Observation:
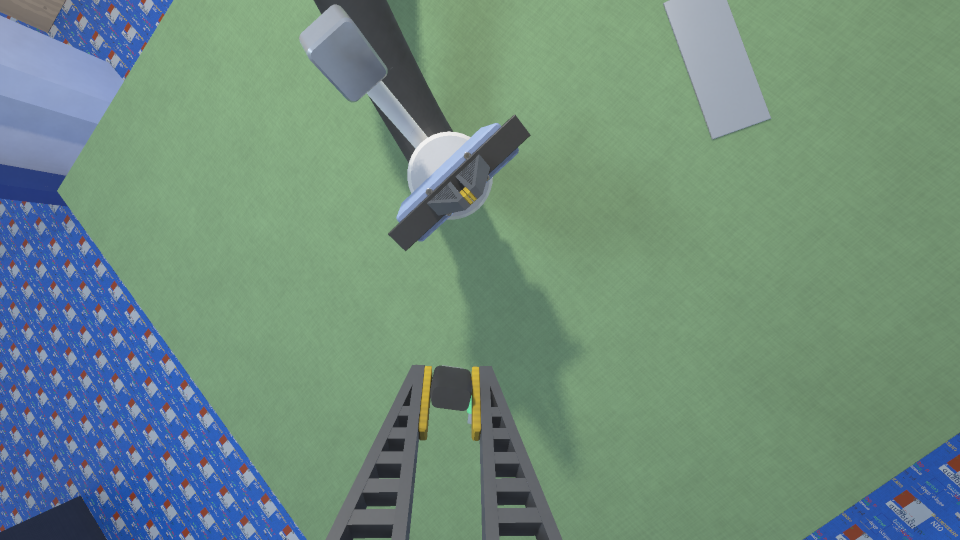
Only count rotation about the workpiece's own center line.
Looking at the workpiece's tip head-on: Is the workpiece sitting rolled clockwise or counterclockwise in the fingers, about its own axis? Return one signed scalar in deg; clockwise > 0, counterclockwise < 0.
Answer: -7
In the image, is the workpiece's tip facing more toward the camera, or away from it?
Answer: Away
